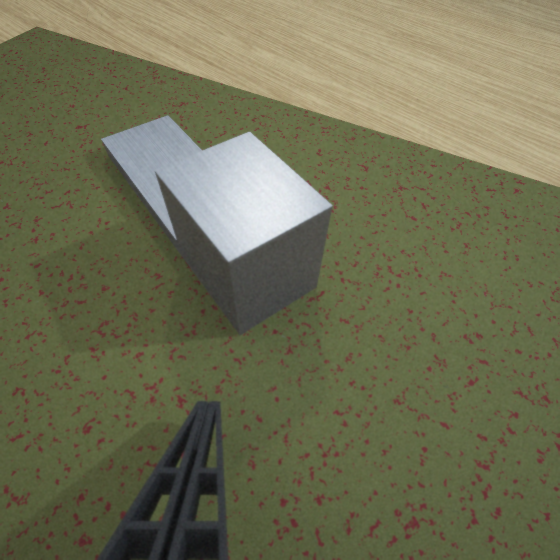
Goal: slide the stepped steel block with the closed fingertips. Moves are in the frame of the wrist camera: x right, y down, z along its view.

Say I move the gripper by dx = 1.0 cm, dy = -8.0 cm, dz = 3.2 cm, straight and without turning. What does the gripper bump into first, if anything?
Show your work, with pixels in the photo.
Path of the gripper's tip: [209, 406] to [247, 187]
Height above the table: 1.3 cm to 3.2 cm
After 3.3 cm, a finger hits the stepped steel block at [235, 306].
Answer: The stepped steel block
